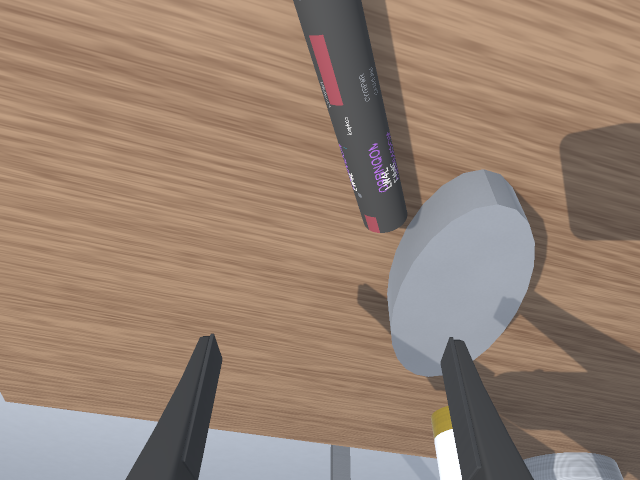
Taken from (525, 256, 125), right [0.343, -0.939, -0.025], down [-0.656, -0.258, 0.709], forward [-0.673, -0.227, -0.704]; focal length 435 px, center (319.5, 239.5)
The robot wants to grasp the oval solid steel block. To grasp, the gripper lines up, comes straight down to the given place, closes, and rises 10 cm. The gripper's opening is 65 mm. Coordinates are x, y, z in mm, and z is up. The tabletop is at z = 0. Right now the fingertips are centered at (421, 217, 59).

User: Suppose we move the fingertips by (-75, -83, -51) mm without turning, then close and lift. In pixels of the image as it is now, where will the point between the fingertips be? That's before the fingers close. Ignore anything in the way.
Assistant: (426, 363)

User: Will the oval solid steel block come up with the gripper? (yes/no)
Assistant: no

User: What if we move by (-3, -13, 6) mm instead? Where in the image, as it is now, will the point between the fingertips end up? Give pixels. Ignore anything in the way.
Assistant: (368, 379)

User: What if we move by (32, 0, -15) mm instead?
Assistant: (374, 239)
